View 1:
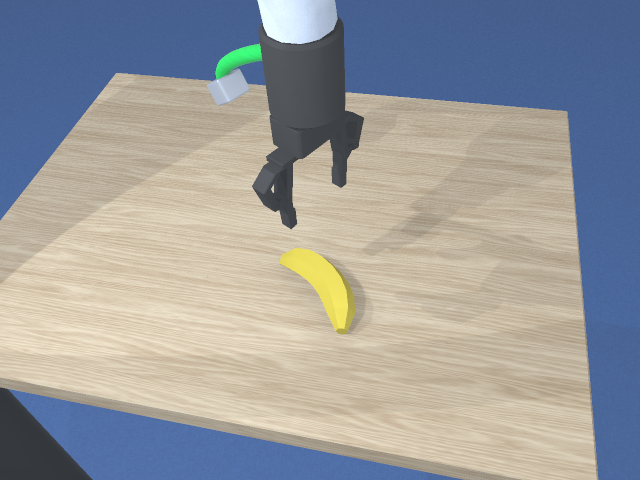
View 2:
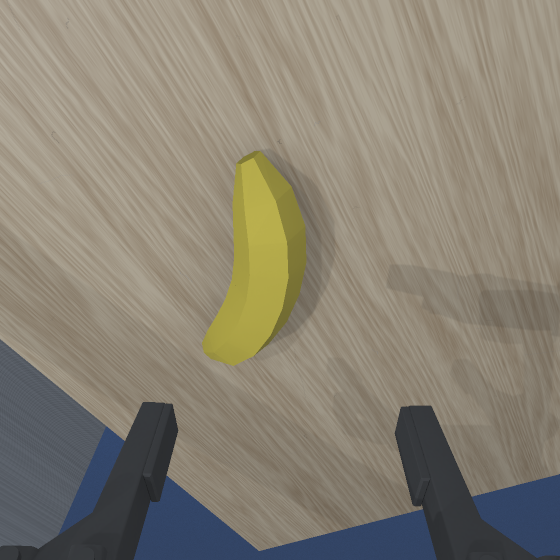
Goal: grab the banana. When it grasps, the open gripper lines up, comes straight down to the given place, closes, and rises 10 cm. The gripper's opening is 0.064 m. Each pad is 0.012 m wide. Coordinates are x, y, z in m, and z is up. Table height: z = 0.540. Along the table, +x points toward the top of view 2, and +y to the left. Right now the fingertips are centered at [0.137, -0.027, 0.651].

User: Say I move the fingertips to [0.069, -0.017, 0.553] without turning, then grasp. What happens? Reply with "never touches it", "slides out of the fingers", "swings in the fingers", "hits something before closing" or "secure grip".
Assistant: hits something before closing
